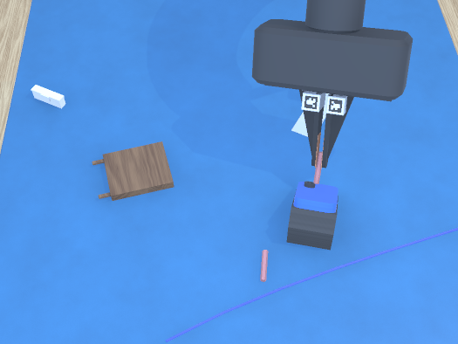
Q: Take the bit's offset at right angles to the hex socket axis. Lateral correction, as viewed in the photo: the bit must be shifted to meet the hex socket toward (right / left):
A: Left
